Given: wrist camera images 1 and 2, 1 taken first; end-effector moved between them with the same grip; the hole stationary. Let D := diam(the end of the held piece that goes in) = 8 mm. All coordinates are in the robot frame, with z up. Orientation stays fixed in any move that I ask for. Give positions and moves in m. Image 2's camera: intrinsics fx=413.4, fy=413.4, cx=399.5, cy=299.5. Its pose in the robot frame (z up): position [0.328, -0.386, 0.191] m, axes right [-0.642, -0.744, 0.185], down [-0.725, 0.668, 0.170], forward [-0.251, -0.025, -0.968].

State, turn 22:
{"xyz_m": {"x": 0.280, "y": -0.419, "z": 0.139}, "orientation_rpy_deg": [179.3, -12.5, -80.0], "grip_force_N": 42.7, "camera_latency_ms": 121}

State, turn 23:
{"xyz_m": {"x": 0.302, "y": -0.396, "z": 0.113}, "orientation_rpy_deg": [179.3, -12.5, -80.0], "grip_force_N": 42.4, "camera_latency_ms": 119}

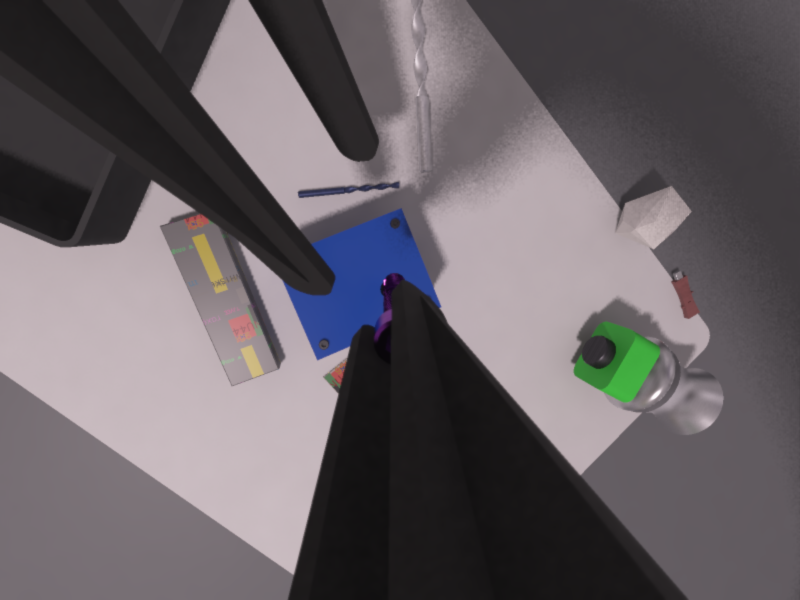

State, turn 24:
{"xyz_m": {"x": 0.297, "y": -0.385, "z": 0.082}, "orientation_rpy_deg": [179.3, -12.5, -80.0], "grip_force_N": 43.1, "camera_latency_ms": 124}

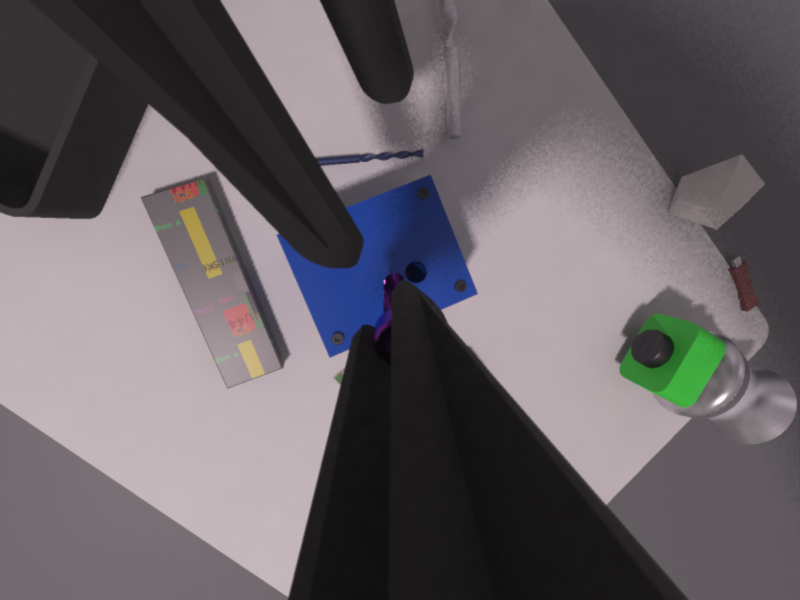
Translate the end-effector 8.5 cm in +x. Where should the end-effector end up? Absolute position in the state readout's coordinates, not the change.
{"x": 0.382, "y": -0.385, "z": 0.082}
